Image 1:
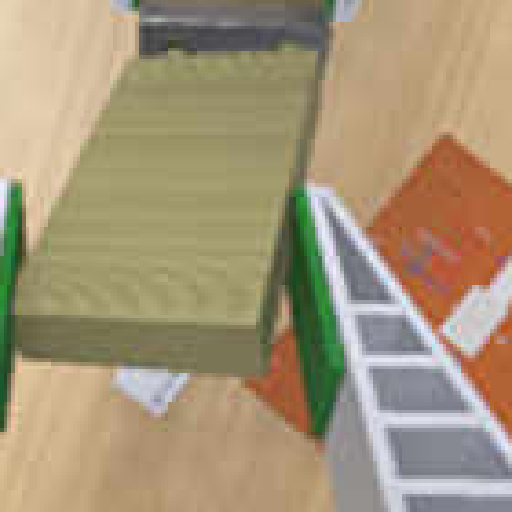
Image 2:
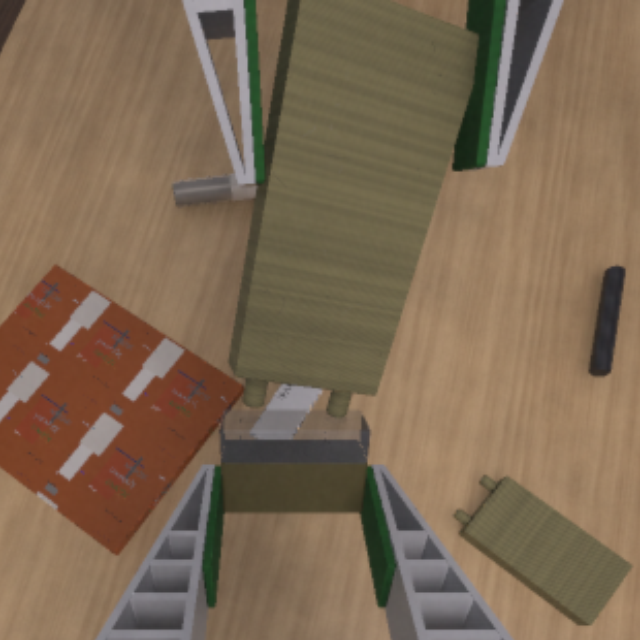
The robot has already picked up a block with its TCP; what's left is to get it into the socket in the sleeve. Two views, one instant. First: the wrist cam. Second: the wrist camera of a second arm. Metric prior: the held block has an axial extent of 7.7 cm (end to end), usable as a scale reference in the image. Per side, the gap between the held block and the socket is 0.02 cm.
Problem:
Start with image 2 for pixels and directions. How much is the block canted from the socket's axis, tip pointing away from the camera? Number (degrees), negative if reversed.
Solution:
-1
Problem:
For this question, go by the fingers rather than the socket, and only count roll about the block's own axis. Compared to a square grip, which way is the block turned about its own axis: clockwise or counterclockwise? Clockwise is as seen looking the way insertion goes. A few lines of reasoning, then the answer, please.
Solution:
Across its tip, its midline runs from (242, 403) to (344, 416)
Square in the fingers, that would run from (241, 399) to (347, 420)
So it's rolled about 13° counterclockwise
Answer: Counterclockwise
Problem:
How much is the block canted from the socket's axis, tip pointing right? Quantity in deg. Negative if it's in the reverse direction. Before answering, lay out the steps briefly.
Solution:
Tip at (295, 410)
50 mm back along its center line: (348, 184)
If it were straight, that would be at (301, 178)
The difference has a component of 48.1 px right
At about 4.85 px/mm, that's 48.1 / 4.85 = 9.9 mm
Its rear end leans asin(9.9 / 50) = 11° that way, so its tip points left
Answer: -11
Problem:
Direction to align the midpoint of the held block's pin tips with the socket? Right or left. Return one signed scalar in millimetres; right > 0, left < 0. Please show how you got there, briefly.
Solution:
Tip at (295, 410), socket at (293, 419)
Gap along the axis ≈ 3.5 mm
Pushed straight in, it lands at (294, 423)
Its miss has a component of 0.9 px right
Scale that way ≈ 3.87 px/mm
Offset = 0.9 / 3.87 = 0.2 mm
Answer: -0.2
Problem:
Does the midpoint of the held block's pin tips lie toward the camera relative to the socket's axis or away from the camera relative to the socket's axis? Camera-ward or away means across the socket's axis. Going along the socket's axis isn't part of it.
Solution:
Toward
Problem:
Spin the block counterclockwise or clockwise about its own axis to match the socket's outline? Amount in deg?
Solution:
13° clockwise
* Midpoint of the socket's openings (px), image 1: (230, 58)
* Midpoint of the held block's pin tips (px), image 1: (232, 56)
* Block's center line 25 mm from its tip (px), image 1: (206, 128)
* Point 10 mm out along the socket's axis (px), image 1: (231, 86)
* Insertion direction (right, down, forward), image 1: [0.08, -0.68, 0.73]
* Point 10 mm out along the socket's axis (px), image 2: (294, 382)
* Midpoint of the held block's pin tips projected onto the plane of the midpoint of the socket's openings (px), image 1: (231, 47)
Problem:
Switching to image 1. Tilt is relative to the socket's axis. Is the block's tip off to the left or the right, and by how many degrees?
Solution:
The right, 11°
